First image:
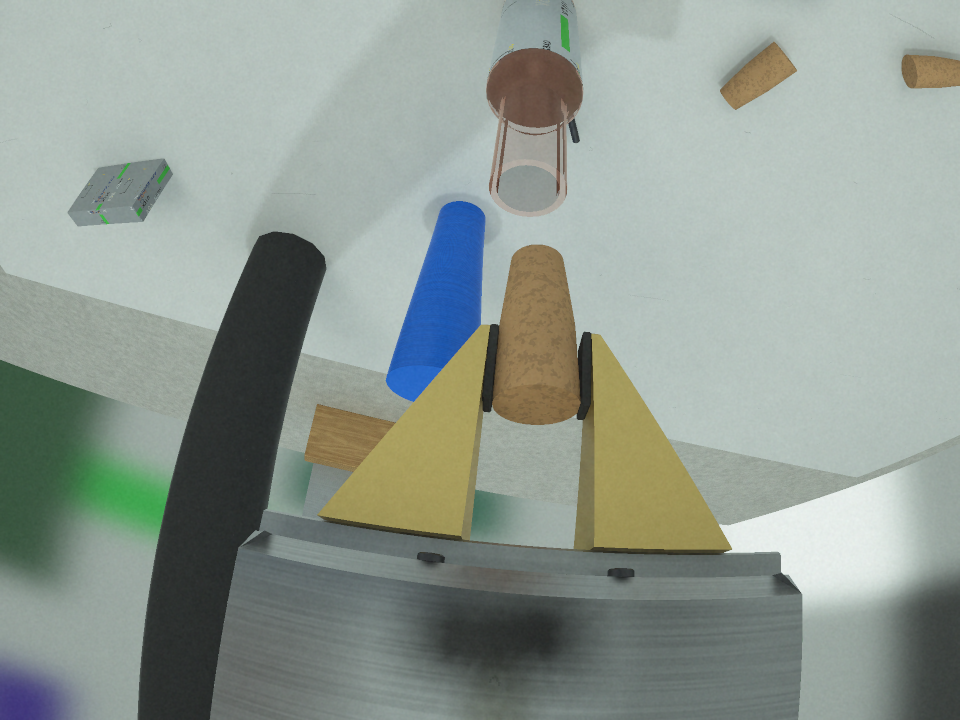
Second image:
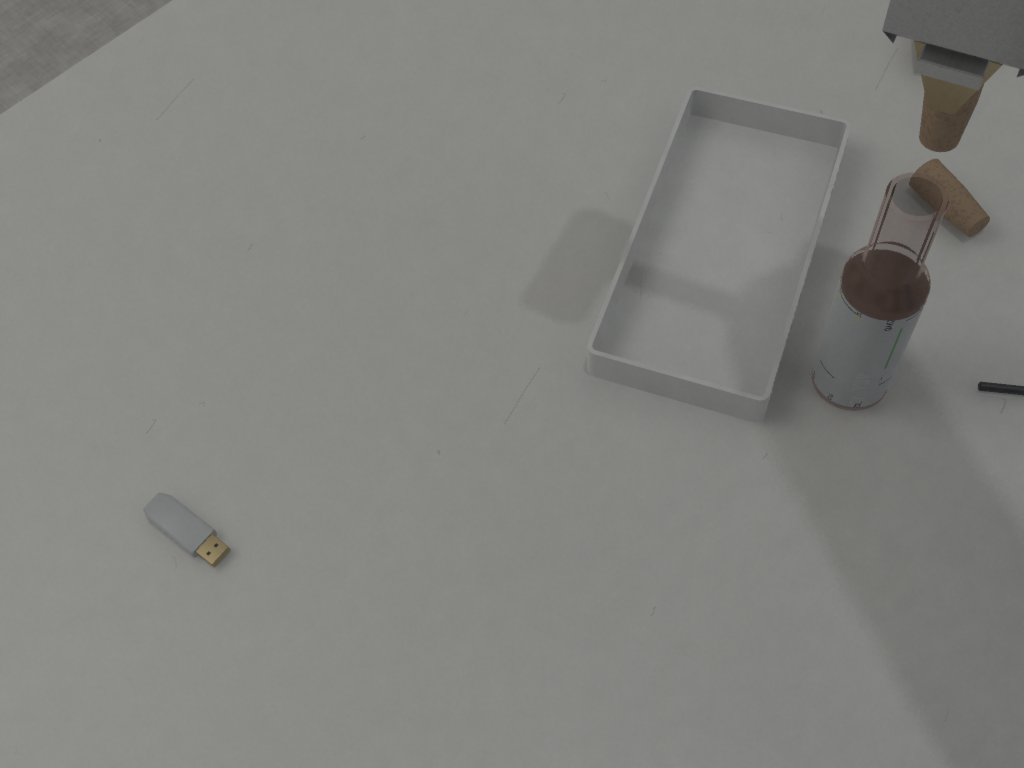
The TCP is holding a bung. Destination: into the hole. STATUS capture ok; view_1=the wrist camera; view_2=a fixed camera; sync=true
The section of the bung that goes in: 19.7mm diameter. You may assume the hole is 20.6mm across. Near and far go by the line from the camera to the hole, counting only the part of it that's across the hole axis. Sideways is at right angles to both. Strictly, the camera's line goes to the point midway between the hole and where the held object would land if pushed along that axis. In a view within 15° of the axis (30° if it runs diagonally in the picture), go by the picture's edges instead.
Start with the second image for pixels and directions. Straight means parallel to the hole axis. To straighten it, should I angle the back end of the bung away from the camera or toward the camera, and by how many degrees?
Toward the camera, 3 degrees

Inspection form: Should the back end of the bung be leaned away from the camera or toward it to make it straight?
The back end should be leaned 3° toward the camera.

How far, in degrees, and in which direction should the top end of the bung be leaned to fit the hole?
3° to the right

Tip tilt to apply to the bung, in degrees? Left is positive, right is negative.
+3°

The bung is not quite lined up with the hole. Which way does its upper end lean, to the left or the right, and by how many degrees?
To the left, 3°

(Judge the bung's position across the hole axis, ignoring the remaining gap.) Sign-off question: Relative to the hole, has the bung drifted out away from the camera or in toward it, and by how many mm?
Out away from the camera, 4.3 mm

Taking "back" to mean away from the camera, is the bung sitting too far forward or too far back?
too far back

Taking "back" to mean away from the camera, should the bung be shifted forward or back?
forward
